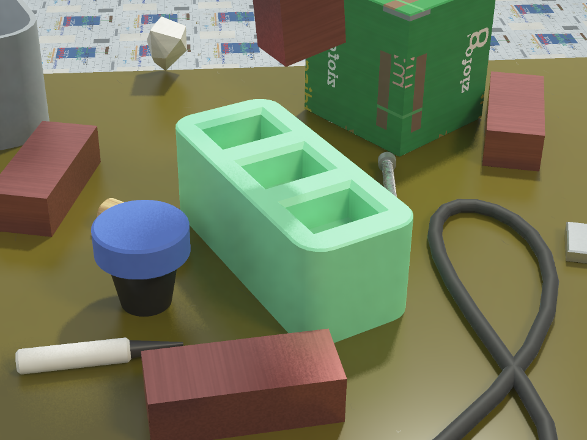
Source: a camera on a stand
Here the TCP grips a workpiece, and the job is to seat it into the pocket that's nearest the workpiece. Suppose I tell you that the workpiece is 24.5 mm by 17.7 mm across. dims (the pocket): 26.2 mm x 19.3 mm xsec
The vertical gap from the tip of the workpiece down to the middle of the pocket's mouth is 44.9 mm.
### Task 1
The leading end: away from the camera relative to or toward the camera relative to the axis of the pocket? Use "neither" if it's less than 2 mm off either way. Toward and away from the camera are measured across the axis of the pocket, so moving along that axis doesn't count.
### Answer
Away

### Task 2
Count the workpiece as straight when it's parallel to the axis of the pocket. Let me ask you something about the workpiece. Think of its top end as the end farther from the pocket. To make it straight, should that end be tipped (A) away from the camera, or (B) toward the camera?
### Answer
A

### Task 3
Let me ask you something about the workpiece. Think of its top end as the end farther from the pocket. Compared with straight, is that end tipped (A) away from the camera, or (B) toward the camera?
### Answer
B

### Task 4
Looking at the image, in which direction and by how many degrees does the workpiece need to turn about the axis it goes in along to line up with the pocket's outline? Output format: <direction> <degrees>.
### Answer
clockwise 3

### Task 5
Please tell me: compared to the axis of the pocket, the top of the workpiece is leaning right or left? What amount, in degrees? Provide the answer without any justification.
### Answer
Left, 5°

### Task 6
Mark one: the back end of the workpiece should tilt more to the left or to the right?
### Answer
right

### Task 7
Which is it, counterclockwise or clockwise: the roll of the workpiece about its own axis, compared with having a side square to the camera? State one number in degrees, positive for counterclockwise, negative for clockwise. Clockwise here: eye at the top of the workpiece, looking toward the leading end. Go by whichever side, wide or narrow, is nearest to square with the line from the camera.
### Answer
+32

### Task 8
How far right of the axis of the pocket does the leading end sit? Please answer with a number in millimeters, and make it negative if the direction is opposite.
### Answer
+5.3

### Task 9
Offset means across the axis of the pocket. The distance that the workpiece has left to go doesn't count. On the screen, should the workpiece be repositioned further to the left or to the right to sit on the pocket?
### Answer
It should be repositioned further to the left.

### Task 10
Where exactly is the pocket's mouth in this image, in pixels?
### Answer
[285, 164]

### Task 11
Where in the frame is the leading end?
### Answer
[301, 44]

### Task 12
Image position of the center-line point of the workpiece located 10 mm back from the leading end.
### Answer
[299, 18]

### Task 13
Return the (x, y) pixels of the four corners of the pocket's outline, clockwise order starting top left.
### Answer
[240, 161], [302, 144], [330, 167], [266, 185]

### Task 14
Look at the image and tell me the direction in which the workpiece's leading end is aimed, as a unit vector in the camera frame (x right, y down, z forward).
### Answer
[0.07, 0.77, 0.63]

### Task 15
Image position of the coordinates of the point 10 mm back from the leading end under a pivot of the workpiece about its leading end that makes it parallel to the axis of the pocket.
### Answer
[302, 16]

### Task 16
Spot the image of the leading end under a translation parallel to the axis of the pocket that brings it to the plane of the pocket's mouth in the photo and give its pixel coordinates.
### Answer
[299, 158]

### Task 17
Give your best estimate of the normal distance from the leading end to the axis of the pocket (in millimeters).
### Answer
6.8 mm
